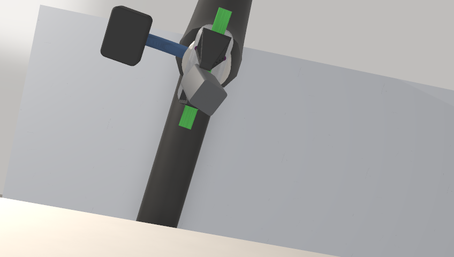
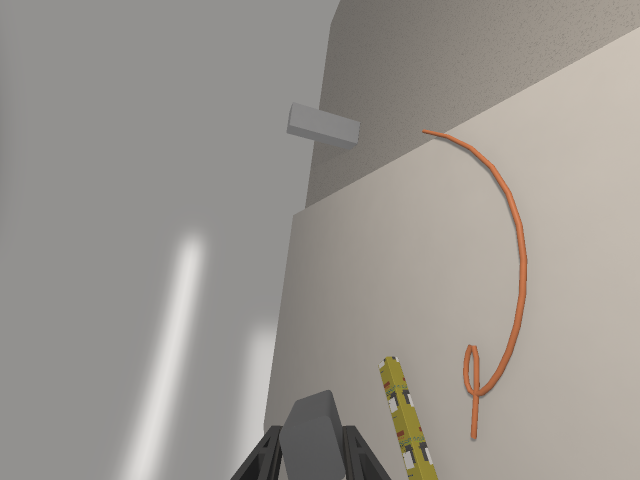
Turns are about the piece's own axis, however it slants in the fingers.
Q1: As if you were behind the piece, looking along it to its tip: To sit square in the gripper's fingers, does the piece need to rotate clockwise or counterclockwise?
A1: Clockwise
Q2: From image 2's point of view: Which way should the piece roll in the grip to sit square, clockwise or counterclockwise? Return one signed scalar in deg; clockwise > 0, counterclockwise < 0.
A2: +18
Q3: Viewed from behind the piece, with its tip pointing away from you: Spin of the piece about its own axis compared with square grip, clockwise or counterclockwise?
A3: Counterclockwise
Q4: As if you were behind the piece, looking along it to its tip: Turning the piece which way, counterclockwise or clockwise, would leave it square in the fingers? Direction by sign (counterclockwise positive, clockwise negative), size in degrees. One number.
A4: -18
